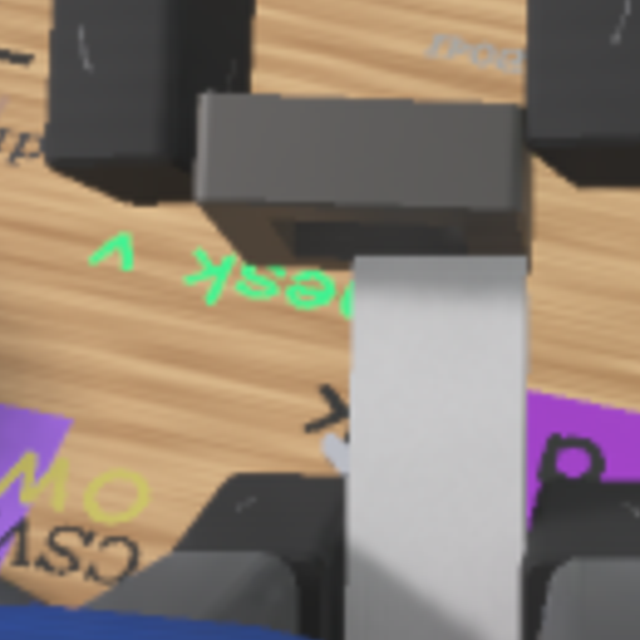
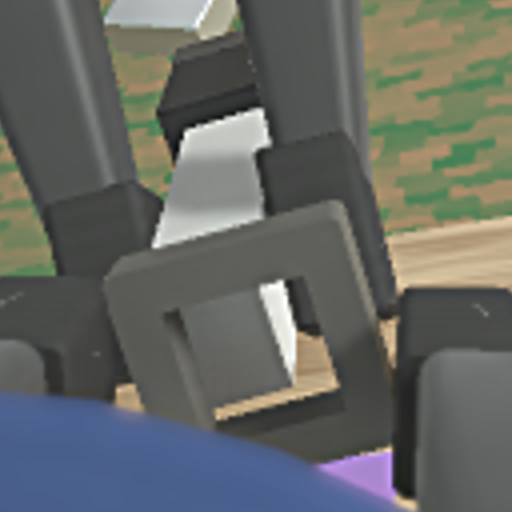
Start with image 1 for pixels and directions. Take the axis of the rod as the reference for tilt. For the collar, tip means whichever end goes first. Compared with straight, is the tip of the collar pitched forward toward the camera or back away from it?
The tip is pitched back away from the camera.

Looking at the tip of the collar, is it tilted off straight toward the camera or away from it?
Away

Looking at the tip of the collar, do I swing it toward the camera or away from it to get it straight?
Toward

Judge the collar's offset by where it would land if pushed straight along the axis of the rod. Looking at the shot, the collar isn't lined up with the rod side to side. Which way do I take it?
Right

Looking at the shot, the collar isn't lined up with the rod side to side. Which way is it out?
Left
